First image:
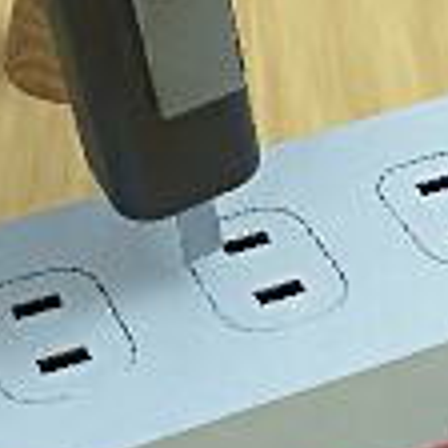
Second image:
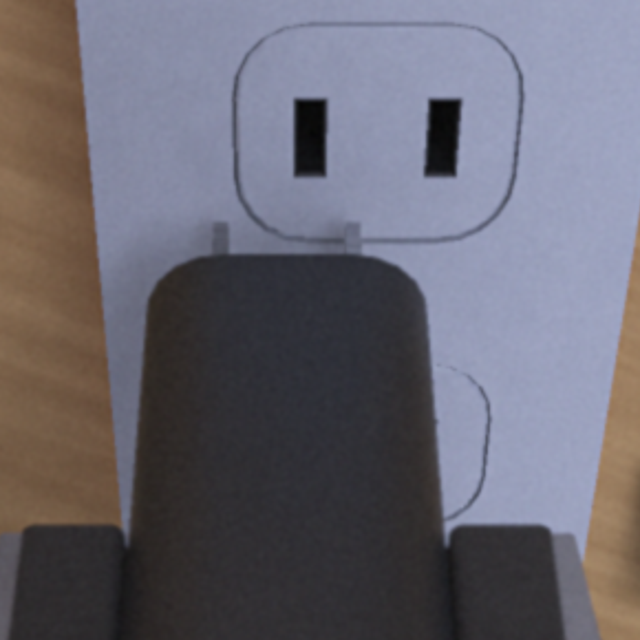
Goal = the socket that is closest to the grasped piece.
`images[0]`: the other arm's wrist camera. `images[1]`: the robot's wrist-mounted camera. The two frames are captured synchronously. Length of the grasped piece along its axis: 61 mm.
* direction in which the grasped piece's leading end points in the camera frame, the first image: [0.18, 0.81, 0.56]
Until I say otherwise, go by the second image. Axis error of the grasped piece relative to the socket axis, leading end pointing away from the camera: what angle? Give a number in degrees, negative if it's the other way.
-9.5
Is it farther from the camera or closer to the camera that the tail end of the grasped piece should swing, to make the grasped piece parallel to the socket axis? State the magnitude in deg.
9.5° closer
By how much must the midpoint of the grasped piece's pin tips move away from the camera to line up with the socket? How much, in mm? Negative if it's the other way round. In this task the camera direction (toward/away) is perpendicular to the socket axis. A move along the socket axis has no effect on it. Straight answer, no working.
-8.6
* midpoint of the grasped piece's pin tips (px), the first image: [189, 230]
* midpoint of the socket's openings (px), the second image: [376, 138]
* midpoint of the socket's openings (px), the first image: [262, 267]
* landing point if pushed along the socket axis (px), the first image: [190, 249]
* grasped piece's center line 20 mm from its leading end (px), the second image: [286, 386]
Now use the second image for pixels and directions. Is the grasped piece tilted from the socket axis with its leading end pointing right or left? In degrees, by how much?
0.5° right
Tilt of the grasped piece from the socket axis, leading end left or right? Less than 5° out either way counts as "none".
none
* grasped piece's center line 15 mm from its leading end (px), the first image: [173, 163]
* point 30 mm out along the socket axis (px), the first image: [263, 119]
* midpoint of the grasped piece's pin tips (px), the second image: [286, 245]
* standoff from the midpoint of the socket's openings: 4.1 mm
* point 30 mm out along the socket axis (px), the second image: [391, 301]
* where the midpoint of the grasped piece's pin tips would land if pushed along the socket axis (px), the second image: [286, 225]
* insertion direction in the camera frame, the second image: [0.00, -0.68, 0.73]
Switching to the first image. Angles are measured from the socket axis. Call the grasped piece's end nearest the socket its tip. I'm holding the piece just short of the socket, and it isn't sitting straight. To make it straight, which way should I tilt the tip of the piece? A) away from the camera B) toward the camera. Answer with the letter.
B
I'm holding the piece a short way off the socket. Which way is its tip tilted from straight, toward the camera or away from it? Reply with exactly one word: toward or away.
away
